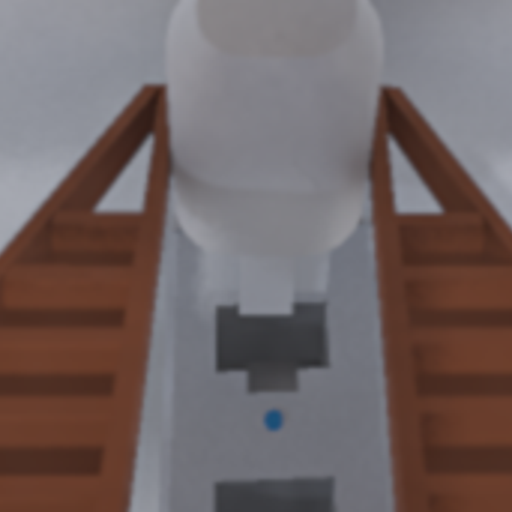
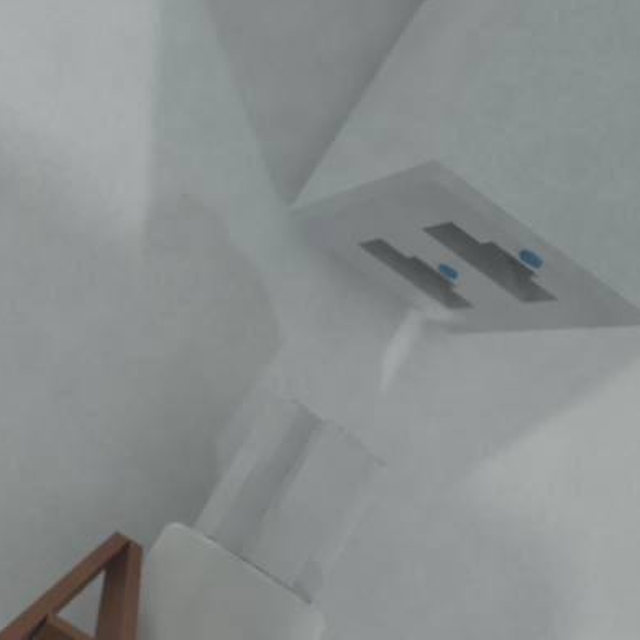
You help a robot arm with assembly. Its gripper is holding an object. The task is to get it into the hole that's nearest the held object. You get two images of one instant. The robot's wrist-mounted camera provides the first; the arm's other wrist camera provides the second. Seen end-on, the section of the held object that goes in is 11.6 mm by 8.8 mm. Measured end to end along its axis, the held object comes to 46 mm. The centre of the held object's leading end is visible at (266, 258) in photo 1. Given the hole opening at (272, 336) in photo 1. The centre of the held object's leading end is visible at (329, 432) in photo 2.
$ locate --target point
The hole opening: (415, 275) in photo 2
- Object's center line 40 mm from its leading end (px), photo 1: (274, 48)
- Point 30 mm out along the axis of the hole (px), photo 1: (277, 198)
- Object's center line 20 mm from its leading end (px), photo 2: (220, 616)
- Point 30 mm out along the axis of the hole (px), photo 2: (256, 537)
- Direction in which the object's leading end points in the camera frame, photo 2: [0.52, -0.80, 0.31]
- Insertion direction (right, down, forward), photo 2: [0.53, -0.81, 0.27]
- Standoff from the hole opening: 17.8 mm
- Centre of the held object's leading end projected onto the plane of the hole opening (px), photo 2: (421, 279)
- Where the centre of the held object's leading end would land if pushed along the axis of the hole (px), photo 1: (264, 335)
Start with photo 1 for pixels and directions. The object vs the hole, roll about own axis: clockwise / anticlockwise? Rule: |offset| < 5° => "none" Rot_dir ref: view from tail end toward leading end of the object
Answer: none
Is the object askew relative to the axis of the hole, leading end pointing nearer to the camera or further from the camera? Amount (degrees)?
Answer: Further, 3°
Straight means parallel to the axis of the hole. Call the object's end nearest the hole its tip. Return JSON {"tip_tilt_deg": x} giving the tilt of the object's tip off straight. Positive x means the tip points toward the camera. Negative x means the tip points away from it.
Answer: {"tip_tilt_deg": -3}
